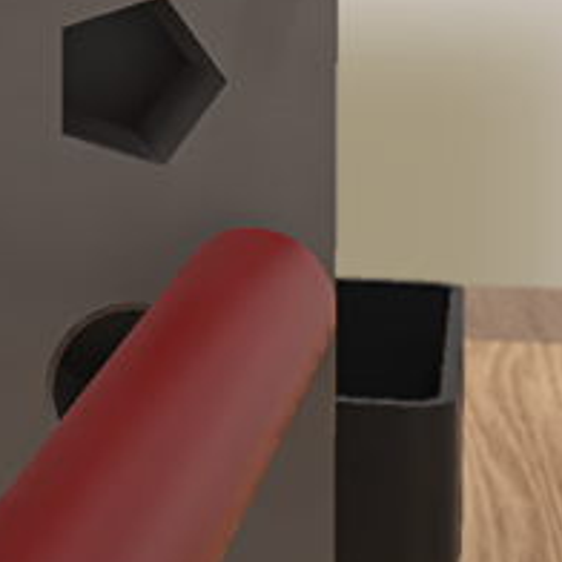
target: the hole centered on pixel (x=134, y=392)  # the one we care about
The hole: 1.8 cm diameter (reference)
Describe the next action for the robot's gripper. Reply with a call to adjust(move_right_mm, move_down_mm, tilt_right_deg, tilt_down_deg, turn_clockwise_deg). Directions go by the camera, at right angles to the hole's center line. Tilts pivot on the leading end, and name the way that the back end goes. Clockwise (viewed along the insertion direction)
adjust(-12.8, 10.6, 19, -8, 0)
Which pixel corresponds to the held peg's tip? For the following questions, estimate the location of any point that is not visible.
[255, 304]
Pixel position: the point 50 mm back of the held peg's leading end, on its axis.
[137, 491]
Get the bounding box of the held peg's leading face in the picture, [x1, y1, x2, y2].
[177, 227, 335, 380]
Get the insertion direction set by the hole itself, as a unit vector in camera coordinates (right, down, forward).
[0.01, -0.03, 1.00]
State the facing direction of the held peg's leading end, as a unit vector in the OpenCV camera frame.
[0.34, -0.17, 0.93]
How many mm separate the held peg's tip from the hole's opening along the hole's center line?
Can't tell exactly from nearly end-on: probably 0 to 22 mm. A look from the side would help.
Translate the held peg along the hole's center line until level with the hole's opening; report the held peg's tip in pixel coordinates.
[250, 297]
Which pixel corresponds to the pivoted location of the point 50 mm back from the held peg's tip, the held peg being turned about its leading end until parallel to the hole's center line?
[338, 415]
